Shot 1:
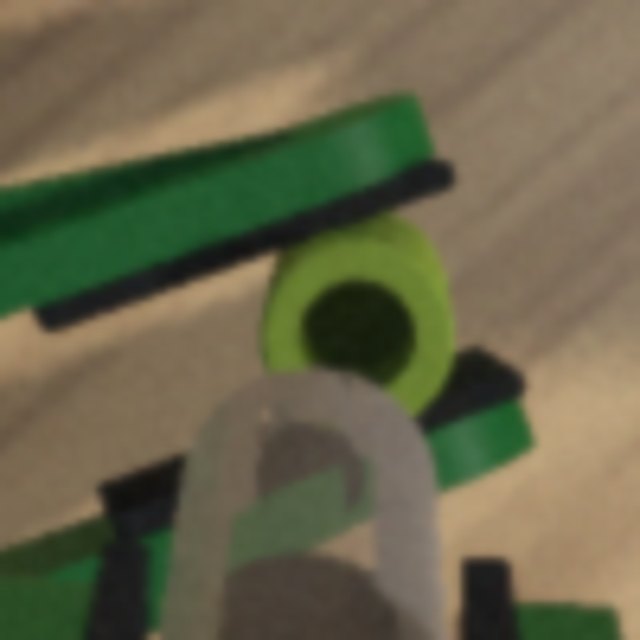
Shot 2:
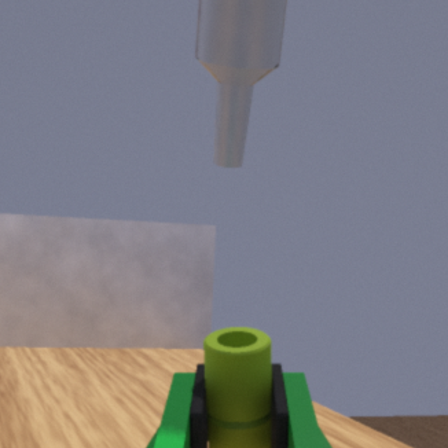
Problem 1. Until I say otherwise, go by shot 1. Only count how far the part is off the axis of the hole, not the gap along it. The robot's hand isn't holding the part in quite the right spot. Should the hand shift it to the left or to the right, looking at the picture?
It should shift it to the right.

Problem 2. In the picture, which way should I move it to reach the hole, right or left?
right

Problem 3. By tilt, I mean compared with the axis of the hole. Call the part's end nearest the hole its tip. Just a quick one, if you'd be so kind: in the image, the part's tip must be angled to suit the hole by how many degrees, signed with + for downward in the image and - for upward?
+7°
